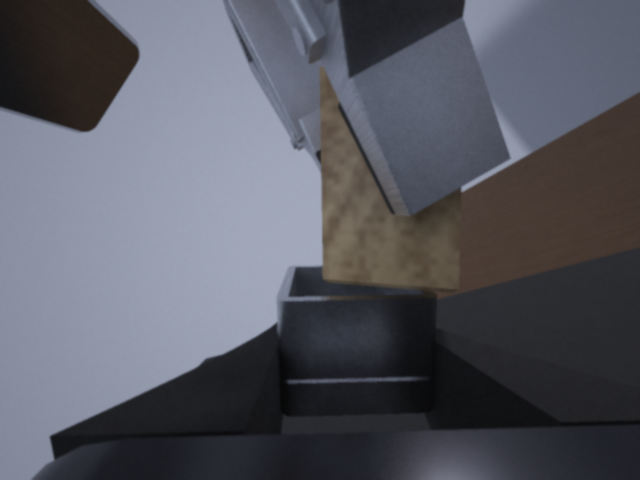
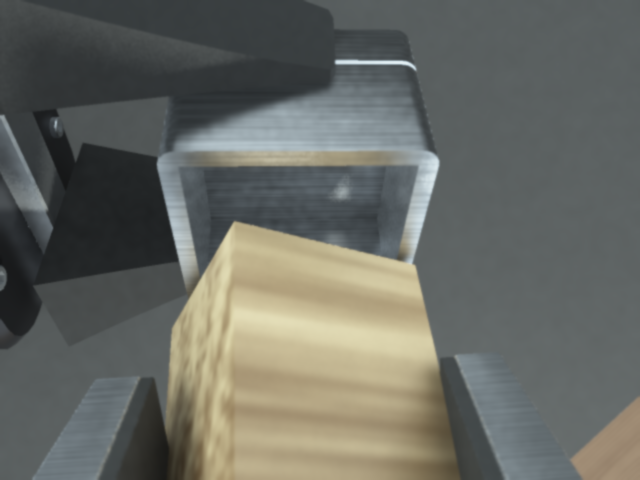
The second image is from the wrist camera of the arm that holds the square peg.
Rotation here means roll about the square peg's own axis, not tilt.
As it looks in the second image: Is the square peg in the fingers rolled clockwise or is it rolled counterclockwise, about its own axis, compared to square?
Clockwise

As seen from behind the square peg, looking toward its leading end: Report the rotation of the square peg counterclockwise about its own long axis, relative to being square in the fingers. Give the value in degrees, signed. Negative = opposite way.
-29
